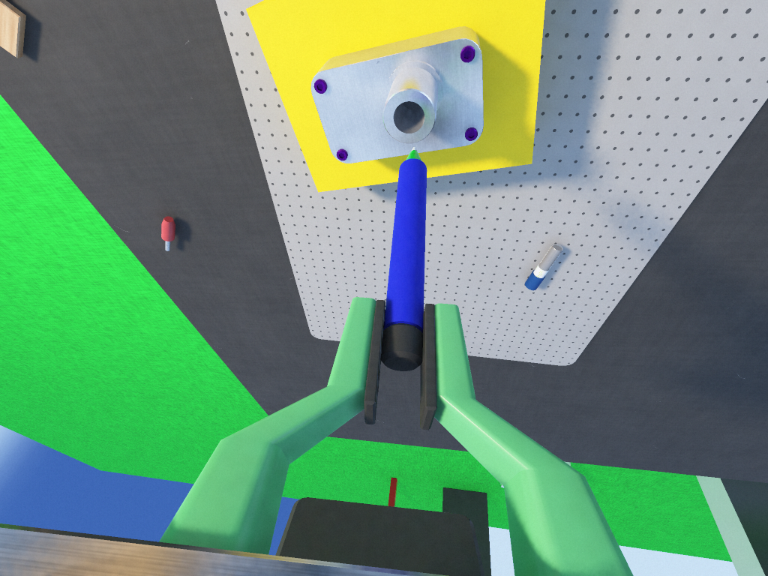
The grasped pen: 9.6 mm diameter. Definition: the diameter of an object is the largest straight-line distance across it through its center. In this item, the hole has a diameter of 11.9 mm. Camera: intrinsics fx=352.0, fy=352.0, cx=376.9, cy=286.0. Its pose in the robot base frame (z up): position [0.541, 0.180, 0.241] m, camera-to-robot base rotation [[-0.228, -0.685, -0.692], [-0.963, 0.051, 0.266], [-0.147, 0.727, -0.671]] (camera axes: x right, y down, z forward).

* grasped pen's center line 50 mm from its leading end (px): (408, 247)
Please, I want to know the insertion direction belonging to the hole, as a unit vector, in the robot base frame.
[0.00, 0.00, -1.00]
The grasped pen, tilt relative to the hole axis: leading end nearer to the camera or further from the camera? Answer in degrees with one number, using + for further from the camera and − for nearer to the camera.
-6
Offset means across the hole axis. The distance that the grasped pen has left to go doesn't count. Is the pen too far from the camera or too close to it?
Too far from the camera, by 5.8 mm.
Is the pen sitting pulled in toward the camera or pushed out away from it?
Pushed out away from the camera, 5.8 mm.
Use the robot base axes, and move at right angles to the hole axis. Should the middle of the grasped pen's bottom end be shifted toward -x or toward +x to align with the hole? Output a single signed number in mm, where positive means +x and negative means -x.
6.9
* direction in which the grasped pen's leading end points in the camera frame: [0.10, -0.80, 0.59]
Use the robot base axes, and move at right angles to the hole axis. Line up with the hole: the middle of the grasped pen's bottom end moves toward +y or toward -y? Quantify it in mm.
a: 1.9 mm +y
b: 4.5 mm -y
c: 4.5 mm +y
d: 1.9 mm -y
a
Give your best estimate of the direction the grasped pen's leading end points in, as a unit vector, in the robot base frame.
[0.12, 0.02, -0.99]
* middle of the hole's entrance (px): (408, 117)
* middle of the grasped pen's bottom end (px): (414, 148)
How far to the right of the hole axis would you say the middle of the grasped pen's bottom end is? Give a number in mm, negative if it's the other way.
4.1
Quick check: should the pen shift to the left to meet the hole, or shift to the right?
It should shift to the left.
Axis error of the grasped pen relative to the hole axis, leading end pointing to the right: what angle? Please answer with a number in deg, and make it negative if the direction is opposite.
-4
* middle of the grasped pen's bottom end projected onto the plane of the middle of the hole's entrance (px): (416, 135)
